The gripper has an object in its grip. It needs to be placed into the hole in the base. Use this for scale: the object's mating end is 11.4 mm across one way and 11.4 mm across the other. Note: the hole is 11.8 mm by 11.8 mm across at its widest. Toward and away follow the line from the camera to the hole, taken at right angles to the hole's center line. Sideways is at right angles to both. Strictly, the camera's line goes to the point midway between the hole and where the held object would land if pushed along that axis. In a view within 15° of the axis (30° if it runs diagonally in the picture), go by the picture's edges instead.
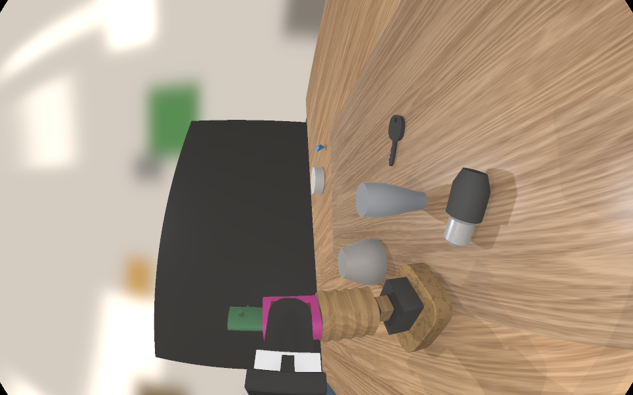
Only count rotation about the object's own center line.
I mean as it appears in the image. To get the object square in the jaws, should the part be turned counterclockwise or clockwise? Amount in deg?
0.0°
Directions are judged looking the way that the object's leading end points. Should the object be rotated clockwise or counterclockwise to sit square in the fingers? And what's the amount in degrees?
0.0°
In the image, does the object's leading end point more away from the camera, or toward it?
away
